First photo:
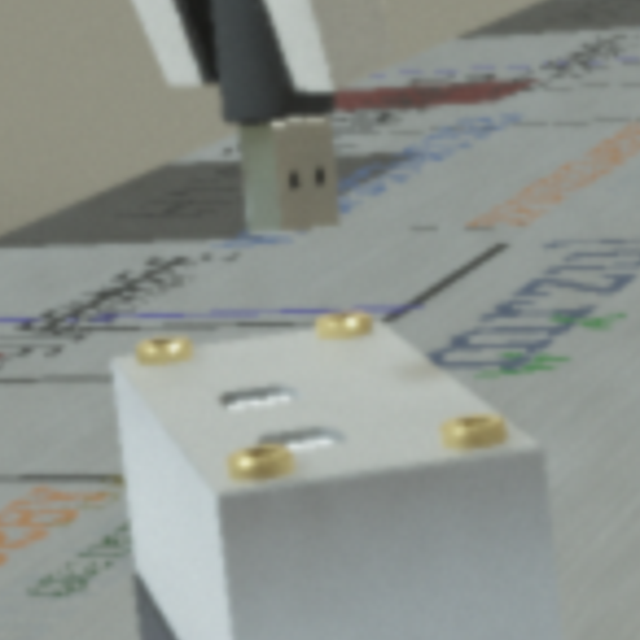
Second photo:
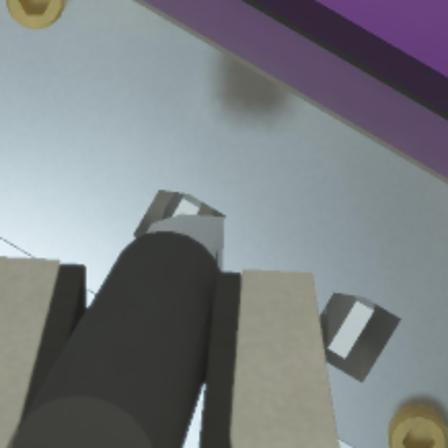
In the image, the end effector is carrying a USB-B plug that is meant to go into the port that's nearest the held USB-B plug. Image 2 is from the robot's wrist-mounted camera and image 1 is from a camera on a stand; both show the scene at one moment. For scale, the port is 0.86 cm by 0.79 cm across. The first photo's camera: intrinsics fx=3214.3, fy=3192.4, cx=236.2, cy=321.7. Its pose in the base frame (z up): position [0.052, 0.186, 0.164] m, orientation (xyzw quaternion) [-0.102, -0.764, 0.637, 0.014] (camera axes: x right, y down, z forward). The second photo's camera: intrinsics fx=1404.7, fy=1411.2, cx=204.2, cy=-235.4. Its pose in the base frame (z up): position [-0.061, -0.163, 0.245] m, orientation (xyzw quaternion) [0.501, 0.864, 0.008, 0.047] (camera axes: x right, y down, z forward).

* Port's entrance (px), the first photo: (258, 395)
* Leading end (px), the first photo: (289, 232)
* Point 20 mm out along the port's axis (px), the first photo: (238, 212)
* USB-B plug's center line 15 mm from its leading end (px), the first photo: (277, 91)
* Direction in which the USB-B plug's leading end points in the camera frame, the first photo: [0.09, 0.99, 0.09]
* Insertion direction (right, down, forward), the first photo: [0.11, 0.98, 0.19]
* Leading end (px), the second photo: (187, 254)
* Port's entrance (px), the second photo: (176, 230)
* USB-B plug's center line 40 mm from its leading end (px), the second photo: (104, 437)
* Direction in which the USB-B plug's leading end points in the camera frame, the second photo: [0.14, 0.02, 0.99]
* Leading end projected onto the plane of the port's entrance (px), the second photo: (200, 191)
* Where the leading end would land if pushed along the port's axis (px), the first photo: (306, 388)

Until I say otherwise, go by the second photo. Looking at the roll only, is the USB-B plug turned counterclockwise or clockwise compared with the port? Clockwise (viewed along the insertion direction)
Counterclockwise

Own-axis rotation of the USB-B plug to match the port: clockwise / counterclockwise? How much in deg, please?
Clockwise, 28.4°

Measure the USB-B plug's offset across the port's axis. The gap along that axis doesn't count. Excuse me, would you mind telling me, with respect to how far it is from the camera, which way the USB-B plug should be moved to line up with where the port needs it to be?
Farther from the camera

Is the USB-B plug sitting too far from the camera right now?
No

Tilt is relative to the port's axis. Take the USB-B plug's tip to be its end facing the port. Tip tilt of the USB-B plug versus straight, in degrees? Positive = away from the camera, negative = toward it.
+3.6°

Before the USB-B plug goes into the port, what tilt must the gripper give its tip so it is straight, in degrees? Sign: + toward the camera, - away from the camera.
+3.6°

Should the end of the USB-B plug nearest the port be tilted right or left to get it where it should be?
left

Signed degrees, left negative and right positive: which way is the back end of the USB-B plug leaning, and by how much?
-4.5°

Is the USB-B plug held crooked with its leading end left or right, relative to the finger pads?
Right

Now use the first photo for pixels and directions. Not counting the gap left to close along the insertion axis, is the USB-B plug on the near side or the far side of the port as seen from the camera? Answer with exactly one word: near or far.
far

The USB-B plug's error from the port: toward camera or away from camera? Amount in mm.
Away from camera, 0.8 mm.
